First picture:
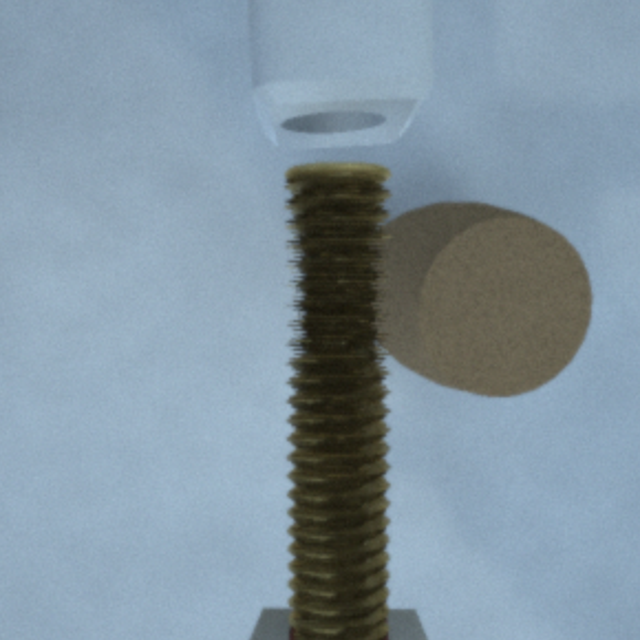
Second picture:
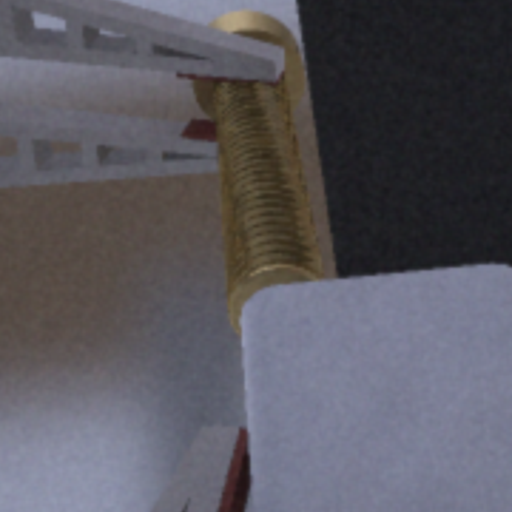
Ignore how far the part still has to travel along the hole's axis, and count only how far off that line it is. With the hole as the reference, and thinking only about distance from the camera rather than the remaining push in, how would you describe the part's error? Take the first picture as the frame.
Closer to the camera than the target

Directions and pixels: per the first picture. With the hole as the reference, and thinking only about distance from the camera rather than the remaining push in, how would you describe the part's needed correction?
Further from the camera

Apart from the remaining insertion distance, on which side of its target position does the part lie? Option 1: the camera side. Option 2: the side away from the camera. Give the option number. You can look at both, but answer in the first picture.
1

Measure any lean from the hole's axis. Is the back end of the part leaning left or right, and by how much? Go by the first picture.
Left, 2.5°
